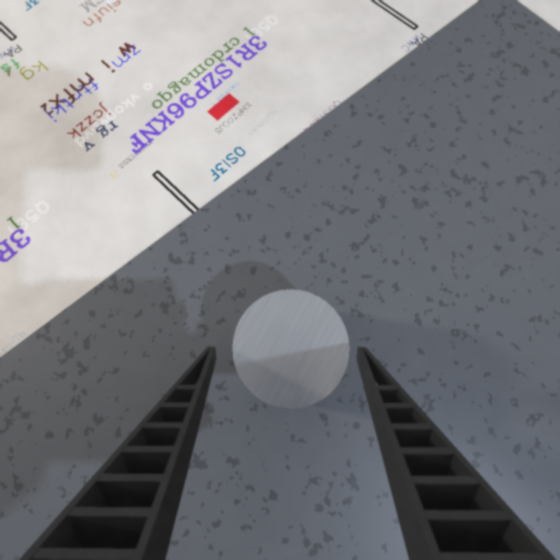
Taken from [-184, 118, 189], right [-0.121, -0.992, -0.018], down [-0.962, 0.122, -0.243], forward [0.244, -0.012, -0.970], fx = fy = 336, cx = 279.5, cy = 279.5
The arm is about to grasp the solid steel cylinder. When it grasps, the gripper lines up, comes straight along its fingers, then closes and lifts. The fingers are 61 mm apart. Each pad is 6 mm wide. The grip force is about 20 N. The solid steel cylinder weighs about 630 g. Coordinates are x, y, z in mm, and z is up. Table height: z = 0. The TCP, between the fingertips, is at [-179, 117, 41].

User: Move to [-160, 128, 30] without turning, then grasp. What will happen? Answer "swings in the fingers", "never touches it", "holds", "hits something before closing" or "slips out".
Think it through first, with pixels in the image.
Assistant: Open fingertips: [194, 315] and [322, 315]
Their height above the table: 30 mm
Way in: a finger hits the solid steel cylinder at [329, 339].
Answer: hits something before closing
